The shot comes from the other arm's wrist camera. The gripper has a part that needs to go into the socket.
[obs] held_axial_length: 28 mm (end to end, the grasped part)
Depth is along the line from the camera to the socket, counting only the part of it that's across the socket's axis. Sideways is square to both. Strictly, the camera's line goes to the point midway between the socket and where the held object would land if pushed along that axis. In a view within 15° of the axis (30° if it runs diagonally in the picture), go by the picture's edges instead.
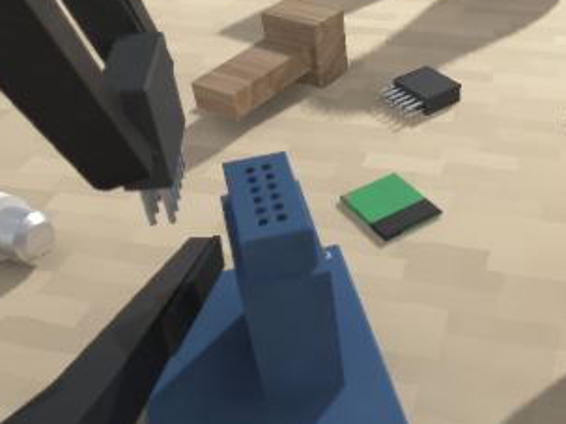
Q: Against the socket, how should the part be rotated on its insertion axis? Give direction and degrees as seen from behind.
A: Anticlockwise 10°

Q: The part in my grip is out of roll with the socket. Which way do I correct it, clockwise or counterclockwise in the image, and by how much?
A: Counterclockwise, by 10°.

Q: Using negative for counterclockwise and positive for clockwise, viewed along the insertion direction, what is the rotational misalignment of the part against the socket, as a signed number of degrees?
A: +10°

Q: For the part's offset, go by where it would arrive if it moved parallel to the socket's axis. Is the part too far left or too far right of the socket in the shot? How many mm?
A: Left, 17.4 mm
